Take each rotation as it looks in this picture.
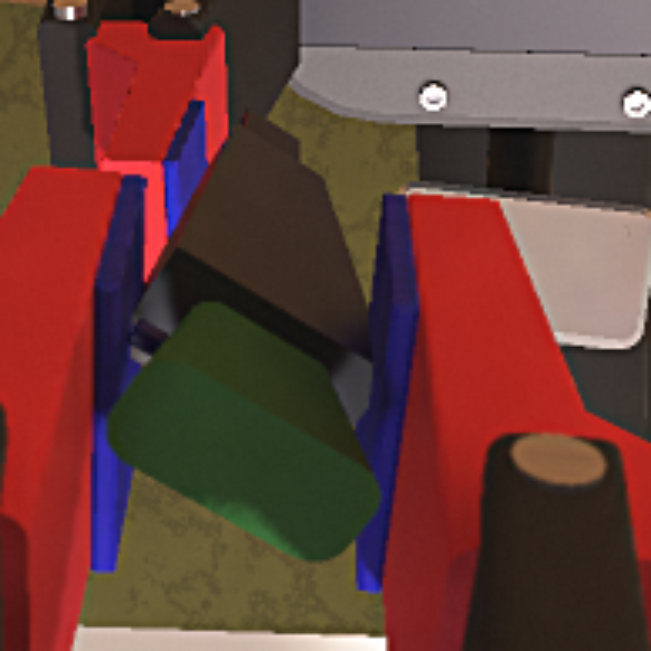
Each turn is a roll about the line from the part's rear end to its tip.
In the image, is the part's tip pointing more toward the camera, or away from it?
Away
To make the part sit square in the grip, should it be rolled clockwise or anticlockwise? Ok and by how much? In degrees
29.1 degrees anticlockwise
